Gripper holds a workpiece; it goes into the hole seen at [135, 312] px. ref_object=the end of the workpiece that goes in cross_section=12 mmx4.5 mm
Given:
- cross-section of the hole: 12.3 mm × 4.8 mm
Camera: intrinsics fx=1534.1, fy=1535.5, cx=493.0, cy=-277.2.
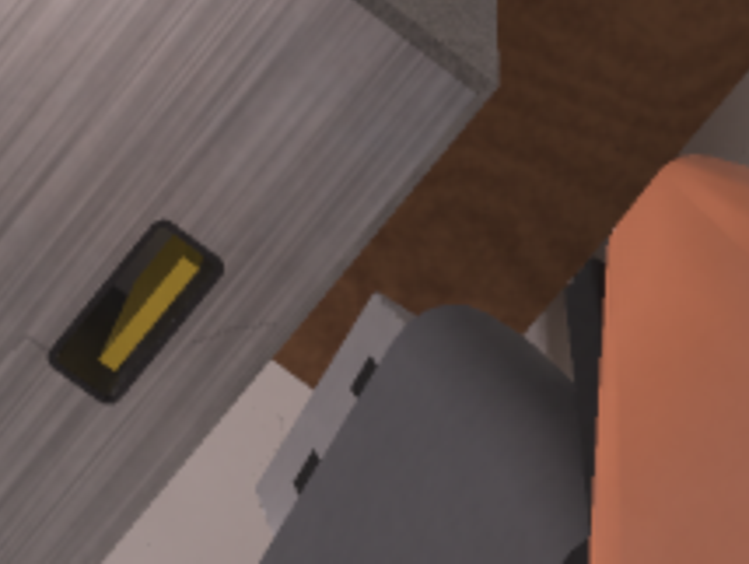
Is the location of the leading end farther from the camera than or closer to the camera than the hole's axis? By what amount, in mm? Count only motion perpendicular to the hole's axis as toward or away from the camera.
closer, 9.7 mm

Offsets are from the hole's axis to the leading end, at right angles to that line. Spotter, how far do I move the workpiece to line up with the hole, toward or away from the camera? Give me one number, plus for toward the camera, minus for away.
-9.7 mm

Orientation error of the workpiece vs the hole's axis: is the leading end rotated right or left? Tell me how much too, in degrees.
left, 13.1°

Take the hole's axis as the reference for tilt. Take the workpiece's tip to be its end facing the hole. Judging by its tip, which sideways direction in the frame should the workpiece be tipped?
Right

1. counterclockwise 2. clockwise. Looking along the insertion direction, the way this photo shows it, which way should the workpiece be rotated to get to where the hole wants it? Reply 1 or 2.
2

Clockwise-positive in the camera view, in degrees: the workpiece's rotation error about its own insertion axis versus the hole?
-2.7°

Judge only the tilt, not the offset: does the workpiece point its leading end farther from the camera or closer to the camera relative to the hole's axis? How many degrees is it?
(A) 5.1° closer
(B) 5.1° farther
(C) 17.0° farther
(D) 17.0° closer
C

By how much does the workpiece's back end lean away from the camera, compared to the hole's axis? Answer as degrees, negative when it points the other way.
-17.0
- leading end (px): (347, 407)
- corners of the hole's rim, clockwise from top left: (161, 224), (218, 266), (109, 399), (53, 358)
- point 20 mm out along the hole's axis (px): (53, 498)
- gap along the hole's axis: 19.6 mm
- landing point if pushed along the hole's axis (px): (373, 241)
